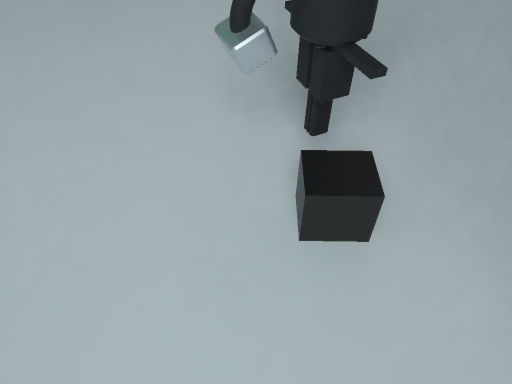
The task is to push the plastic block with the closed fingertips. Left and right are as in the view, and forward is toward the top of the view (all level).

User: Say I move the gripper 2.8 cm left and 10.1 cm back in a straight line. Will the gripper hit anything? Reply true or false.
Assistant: true
